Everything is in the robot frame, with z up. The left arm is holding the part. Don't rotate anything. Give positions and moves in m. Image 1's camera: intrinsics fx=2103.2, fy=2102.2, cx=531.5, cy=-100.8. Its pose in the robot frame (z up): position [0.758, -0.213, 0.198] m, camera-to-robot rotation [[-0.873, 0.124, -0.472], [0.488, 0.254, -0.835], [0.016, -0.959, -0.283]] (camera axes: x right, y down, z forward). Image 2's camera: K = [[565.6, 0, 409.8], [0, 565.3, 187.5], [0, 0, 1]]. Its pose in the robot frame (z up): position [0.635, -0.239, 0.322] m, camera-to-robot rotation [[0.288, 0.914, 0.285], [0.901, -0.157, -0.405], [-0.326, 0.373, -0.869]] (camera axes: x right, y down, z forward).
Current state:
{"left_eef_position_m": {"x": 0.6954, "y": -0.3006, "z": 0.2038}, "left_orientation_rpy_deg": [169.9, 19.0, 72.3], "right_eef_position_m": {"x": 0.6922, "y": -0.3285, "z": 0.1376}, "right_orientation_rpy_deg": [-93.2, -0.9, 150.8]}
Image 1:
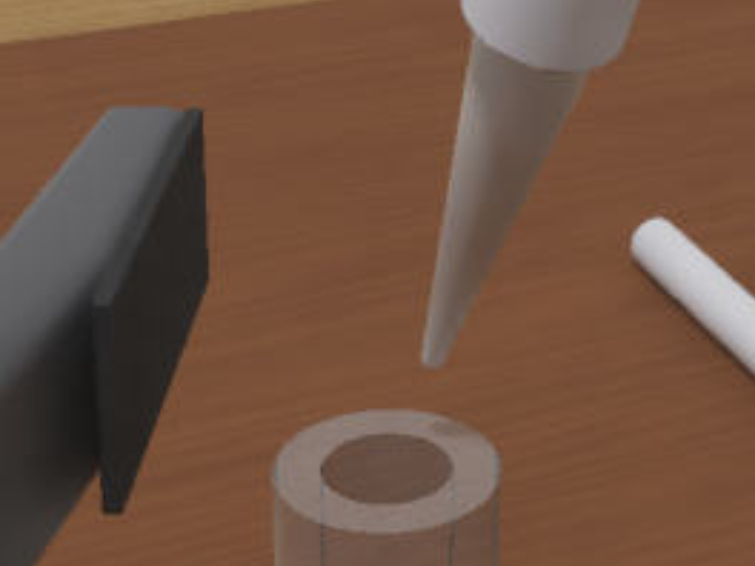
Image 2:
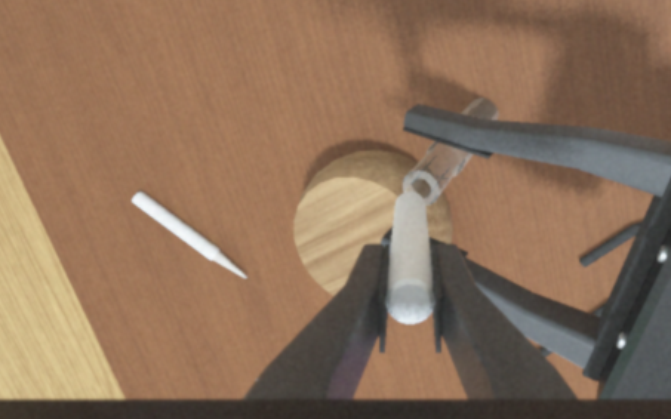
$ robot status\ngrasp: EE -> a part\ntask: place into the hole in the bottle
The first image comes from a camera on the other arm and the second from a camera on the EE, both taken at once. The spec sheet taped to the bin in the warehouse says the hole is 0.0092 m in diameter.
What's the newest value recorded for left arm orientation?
[169.9, 19.0, 72.3]
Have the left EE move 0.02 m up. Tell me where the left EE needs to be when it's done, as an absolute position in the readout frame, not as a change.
{"x": 0.6954, "y": -0.3006, "z": 0.2238}
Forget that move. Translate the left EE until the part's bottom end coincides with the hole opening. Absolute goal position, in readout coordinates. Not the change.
{"x": 0.6994, "y": -0.2997, "z": 0.1969}
